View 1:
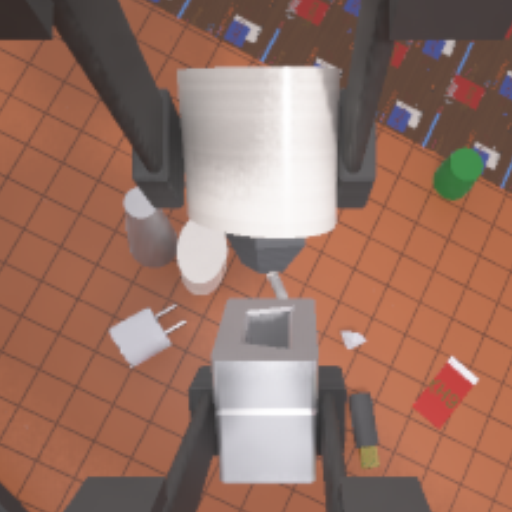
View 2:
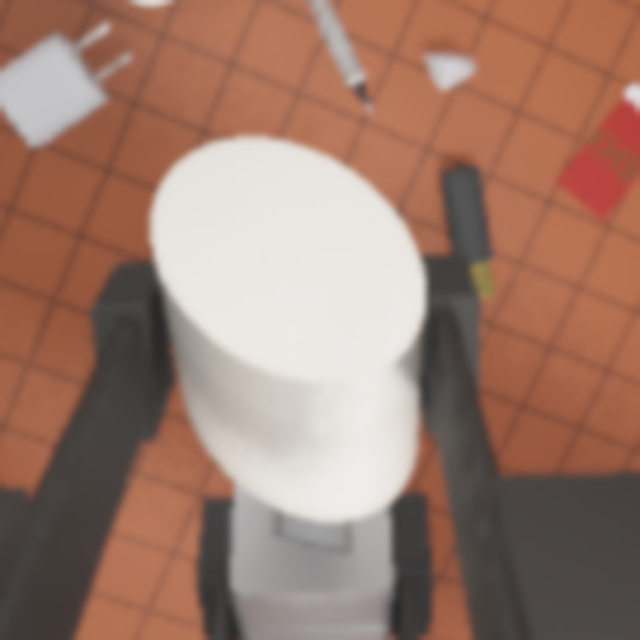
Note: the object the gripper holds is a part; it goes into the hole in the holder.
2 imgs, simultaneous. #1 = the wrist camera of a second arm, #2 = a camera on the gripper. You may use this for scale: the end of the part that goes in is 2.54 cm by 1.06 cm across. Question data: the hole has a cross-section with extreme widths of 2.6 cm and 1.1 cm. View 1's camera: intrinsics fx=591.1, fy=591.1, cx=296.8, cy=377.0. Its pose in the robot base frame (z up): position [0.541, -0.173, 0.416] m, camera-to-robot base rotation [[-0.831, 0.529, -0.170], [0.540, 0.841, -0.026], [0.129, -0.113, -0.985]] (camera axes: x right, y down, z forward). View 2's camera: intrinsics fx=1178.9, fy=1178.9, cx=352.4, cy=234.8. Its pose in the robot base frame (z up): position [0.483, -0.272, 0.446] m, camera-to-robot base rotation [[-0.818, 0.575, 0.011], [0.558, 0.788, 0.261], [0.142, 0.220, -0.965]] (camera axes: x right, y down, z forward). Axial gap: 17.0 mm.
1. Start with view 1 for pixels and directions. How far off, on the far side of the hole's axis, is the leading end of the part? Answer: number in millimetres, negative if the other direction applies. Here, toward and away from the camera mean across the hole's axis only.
-3
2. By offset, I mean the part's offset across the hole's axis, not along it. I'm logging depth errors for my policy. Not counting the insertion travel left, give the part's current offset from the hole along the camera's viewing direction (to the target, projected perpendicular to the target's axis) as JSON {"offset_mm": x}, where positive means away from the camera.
{"offset_mm": -3}
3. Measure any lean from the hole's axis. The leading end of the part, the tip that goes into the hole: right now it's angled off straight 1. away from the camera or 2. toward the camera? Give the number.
2
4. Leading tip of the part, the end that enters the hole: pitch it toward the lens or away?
Away
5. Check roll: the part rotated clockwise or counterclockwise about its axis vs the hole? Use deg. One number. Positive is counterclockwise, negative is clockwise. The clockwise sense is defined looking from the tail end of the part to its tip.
+28
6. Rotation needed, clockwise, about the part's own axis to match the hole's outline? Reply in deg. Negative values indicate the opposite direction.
+28
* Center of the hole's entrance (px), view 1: (268, 325)
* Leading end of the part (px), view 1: (260, 267)
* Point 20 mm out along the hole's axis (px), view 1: (266, 251)
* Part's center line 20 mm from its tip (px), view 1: (258, 181)
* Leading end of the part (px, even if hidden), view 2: (298, 438)
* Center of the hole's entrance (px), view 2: (311, 476)
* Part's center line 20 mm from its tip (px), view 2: (292, 357)
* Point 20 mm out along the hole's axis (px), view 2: (306, 409)
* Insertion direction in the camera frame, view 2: [0.01, 0.67, 0.74]
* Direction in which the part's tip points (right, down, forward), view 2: [0.01, 0.70, 0.72]
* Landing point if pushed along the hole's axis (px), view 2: (303, 494)
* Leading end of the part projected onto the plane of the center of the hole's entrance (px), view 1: (262, 330)
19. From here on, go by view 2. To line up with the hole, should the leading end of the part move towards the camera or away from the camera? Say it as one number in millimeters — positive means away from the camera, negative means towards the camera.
+3
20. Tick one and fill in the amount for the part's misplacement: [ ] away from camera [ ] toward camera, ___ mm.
Toward camera, 3 mm
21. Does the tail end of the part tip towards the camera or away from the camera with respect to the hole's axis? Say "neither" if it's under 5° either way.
neither
